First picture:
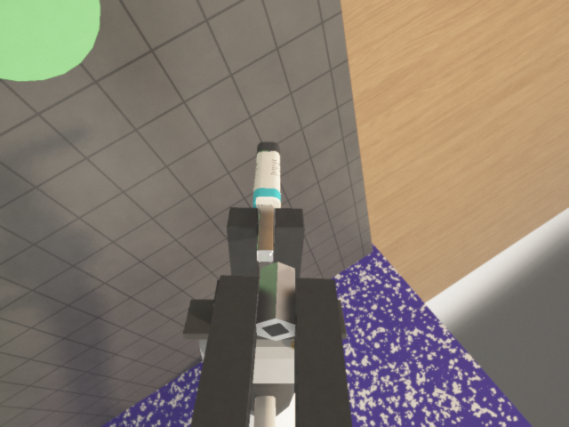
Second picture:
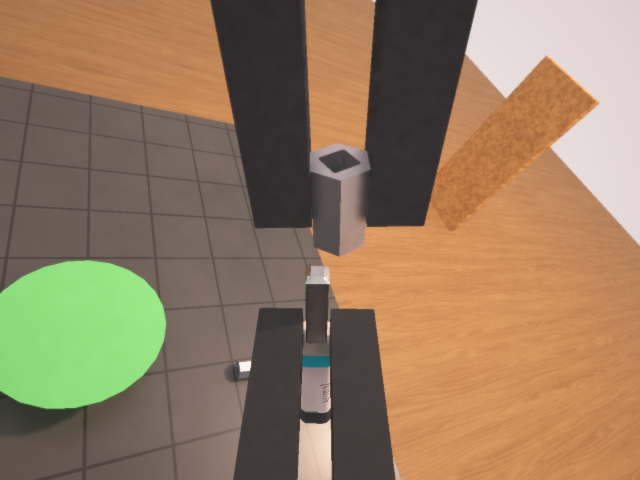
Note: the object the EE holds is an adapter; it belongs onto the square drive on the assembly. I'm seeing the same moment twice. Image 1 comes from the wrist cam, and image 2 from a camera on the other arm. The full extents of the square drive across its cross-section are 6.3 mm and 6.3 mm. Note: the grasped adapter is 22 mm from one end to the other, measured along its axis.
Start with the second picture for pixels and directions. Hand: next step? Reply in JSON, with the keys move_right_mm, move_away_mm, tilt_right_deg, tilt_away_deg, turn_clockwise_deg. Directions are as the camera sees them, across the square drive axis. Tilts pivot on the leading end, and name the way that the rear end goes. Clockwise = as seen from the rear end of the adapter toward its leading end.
{"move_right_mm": -4.9, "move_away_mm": -2.9, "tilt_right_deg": 2, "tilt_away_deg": 2, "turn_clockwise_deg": 31}
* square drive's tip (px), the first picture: (264, 258)
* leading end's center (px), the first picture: (277, 273)
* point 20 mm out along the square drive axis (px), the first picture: (263, 302)
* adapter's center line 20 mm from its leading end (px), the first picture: (275, 323)
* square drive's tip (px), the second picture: (317, 271)
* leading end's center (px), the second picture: (337, 237)
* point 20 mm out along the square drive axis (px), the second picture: (318, 211)
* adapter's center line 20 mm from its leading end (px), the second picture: (339, 169)
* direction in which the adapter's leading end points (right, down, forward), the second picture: [0.02, 0.71, 0.70]
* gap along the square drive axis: 9.6 mm
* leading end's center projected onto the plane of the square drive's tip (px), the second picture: (336, 263)
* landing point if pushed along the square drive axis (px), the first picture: (277, 254)
